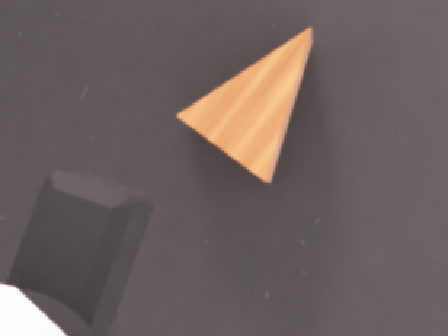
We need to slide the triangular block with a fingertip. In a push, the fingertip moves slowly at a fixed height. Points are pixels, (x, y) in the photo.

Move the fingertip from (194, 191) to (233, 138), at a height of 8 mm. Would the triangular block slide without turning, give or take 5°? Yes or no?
Yes
